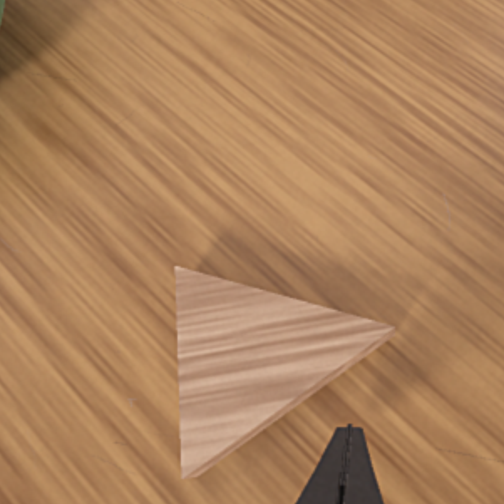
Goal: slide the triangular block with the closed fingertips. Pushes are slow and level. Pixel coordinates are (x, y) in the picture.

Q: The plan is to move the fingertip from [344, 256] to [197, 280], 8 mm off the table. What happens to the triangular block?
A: It slides, and turns counterclockwise by about 20° (seen from above).
